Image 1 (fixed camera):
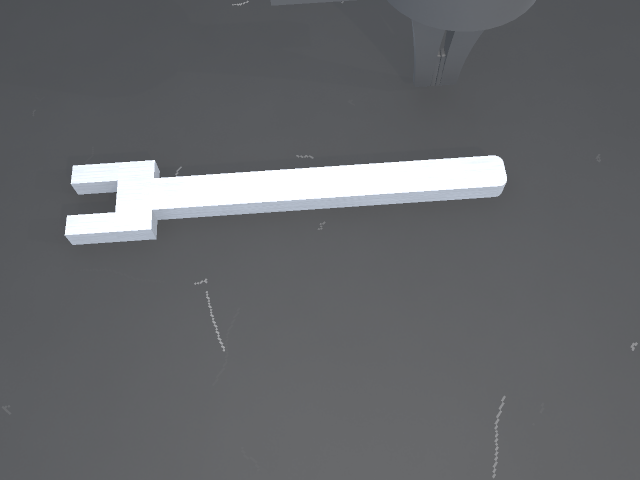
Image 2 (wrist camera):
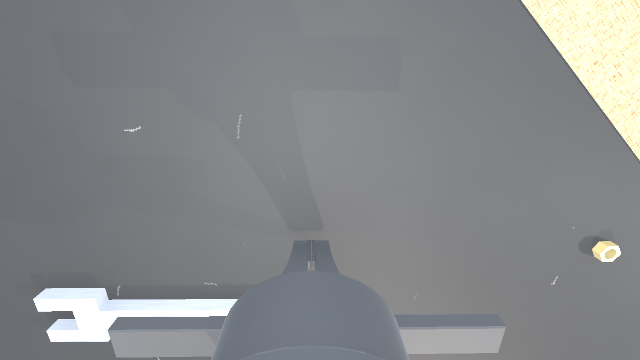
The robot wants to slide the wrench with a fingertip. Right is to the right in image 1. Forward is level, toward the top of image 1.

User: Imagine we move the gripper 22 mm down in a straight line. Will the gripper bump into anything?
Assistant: Yes
